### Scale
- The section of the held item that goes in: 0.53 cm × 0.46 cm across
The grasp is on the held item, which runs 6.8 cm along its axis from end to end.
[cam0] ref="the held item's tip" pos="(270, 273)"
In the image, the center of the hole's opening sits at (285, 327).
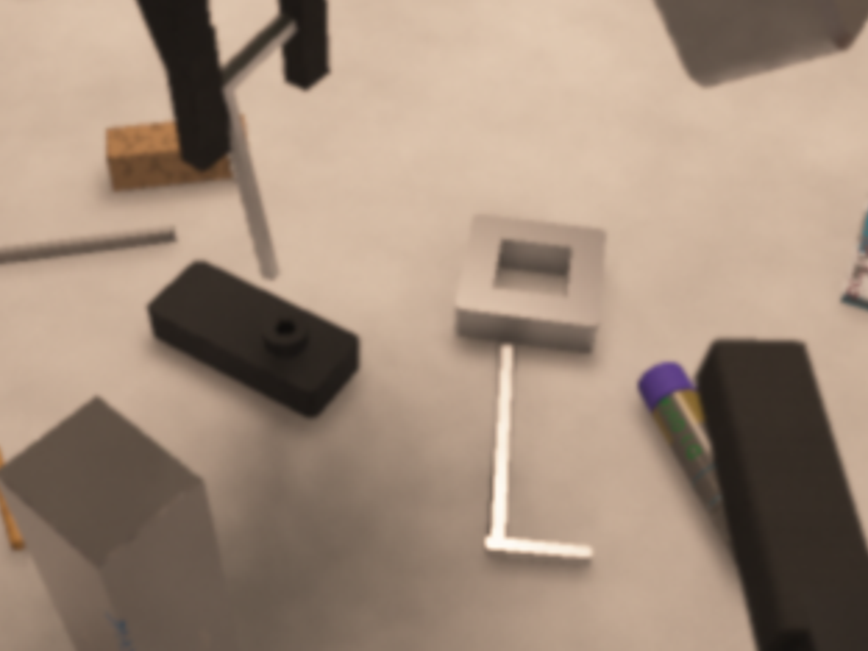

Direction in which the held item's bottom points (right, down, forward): [0.09, 0.54, 0.84]
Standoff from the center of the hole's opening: 1.87 cm
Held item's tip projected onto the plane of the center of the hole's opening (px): (275, 322)
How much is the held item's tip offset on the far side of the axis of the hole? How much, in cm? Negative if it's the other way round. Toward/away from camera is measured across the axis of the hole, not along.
0.21
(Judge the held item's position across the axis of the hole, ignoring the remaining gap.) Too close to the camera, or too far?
Too far.
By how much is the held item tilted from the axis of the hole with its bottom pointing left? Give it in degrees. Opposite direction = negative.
-5
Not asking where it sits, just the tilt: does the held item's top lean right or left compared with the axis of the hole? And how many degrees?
Left, 5 degrees
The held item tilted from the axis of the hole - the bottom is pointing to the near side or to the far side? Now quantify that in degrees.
Far side, 7 degrees
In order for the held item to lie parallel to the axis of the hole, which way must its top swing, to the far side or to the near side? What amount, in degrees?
Far side, 7 degrees
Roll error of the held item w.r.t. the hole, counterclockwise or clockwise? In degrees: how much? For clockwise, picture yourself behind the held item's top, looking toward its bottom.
Hard to tell from this view: somewhere between 19 degrees clockwise and 26 degrees counterclockwise. A closer look or another angle would help.
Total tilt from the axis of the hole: 9 degrees
